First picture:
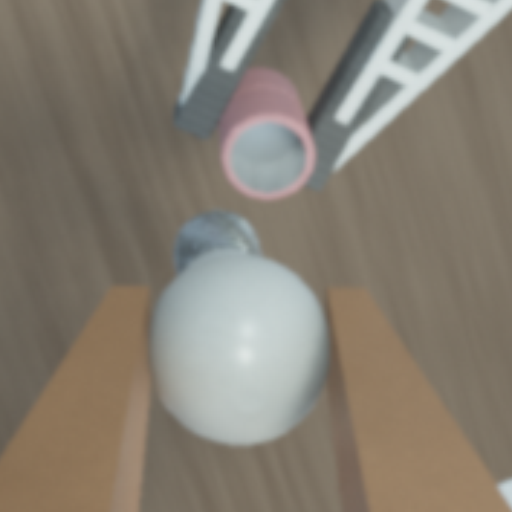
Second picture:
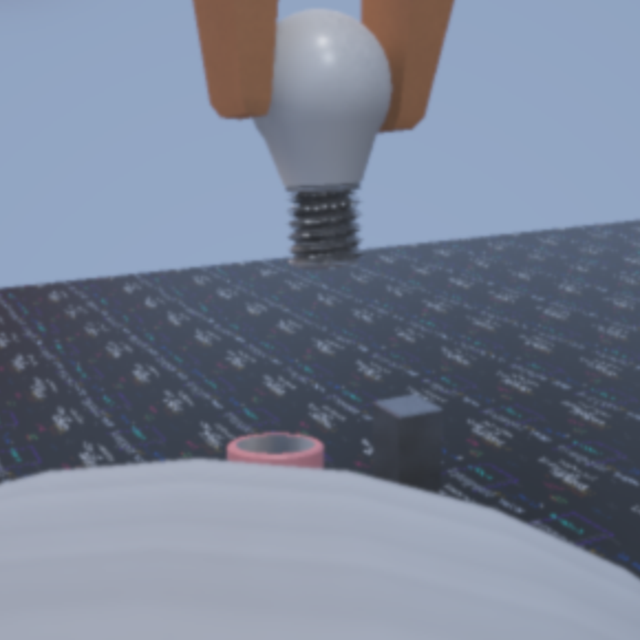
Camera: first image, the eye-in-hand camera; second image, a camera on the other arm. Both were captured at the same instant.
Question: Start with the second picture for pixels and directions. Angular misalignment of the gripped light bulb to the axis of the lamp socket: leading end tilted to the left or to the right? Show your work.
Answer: Leading end at [326, 263]
30 mm back along its center line: [316, 55]
If it were straight, that would be at [327, 56]
The difference has a component of 11.2 px to the left
At about 6.82 px/mm, that's 11.2 / 6.82 = 1.6 mm
Its back end leans asin(1.6 / 30) = 3° that way, so its leading end points to the right
=> Right

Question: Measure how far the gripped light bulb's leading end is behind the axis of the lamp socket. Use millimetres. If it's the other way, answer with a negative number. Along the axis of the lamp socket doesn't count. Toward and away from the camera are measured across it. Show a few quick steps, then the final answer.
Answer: The second picture: leading end at [326, 263], lamp socket at [275, 444]
The first picture: leading end at [215, 247], lamp socket at [268, 157]
Let g be the gap along the axis, d the offset away from the second picture's camera, and s the offset to the right in the second picture
s ≈ 8.0 mm
In the second picture it looks 27.9 mm out along the axis: 0.97 g + 0.24 d - 0.01 s = 27.9
In the first picture it looks 10.7 mm out along the axis: 0.4 g + 0.72 d - 0.56 s = 10.7
Solving: g = 27.4 mm, d = 5.9 mm
=> 5.9

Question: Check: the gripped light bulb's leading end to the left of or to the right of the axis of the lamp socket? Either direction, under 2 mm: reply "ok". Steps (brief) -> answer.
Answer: Leading end at [326, 263], lamp socket at [275, 444]
Gap along the axis ≈ 27.4 mm
Pushed straight in, it lands at [325, 435]
Its miss has a component of 49.9 px to the right
Scale that way ≈ 6.27 px/mm
Offset = 49.9 / 6.27 = 8.0 mm
=> Right
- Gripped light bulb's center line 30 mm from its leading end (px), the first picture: [242, 369]
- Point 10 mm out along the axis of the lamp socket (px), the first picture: [273, 183]
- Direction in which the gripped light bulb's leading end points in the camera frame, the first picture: [-0.05, -0.29, 0.96]
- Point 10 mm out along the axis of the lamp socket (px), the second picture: [275, 381]
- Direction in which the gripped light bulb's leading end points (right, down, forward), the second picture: [0.05, 0.95, 0.30]
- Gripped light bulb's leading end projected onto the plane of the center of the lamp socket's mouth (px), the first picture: [209, 166]

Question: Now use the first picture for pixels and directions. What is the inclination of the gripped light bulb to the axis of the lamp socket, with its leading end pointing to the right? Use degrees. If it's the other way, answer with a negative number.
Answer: -4

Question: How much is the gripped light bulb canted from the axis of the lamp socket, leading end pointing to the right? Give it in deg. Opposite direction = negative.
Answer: -4
